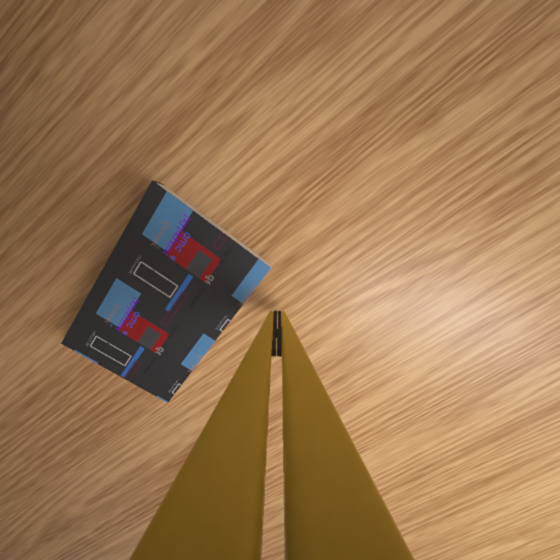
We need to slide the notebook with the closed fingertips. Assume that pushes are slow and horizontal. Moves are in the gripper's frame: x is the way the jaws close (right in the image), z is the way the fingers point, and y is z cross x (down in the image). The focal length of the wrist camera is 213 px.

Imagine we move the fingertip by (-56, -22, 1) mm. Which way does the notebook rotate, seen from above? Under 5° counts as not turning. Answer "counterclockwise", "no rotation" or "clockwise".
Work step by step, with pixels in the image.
The push goes from (277, 313) to (192, 281).
In the image, it goes mostly left.
The center of mass is at (165, 304).
The push's line passes above the center of mass.
Pushing left, above the center of mass, turns it counterclockwise.
Answer: counterclockwise
